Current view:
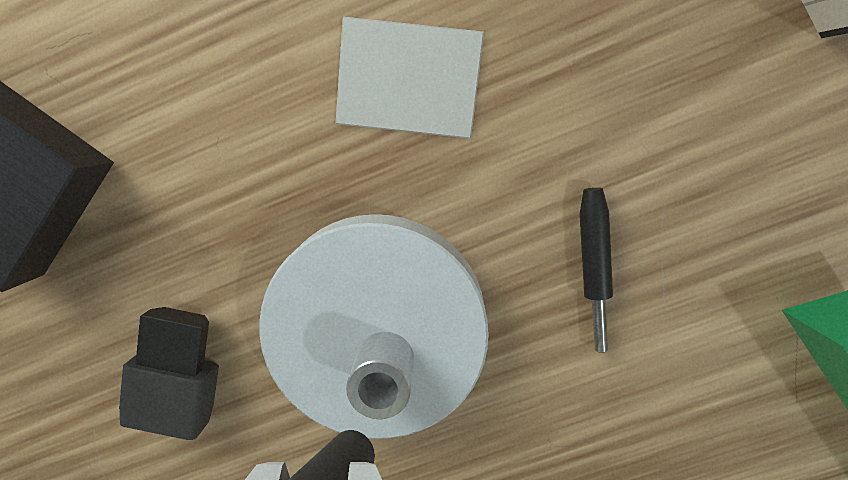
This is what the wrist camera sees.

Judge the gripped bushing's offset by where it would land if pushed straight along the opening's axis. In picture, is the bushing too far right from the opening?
No
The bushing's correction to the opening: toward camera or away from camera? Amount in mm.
Away from camera, 3 mm.
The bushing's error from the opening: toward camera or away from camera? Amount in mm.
Toward camera, 3 mm.
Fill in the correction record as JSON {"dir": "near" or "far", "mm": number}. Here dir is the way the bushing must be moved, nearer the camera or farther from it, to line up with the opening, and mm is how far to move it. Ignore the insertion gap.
{"dir": "far", "mm": 3}
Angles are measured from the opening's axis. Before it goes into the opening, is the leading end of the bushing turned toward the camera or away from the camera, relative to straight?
away
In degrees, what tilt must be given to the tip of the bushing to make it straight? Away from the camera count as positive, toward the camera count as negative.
-9°
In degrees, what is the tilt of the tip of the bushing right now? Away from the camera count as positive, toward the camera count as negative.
+9°
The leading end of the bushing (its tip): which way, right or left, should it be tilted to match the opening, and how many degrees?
Left, 14°
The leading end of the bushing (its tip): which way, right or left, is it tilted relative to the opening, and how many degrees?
Right, 14°
